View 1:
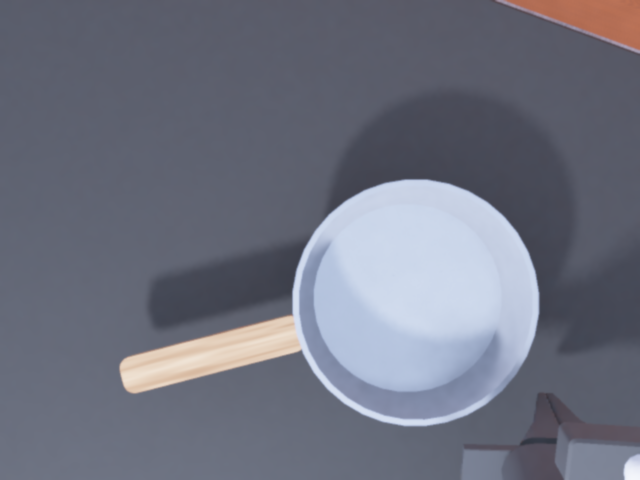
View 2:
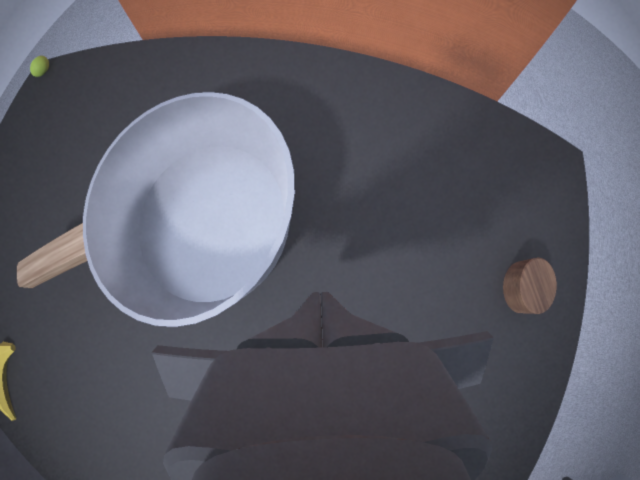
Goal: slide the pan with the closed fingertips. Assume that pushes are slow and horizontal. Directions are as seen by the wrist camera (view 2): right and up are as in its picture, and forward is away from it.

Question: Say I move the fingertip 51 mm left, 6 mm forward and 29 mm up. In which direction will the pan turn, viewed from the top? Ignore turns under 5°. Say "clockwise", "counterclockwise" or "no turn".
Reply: no turn
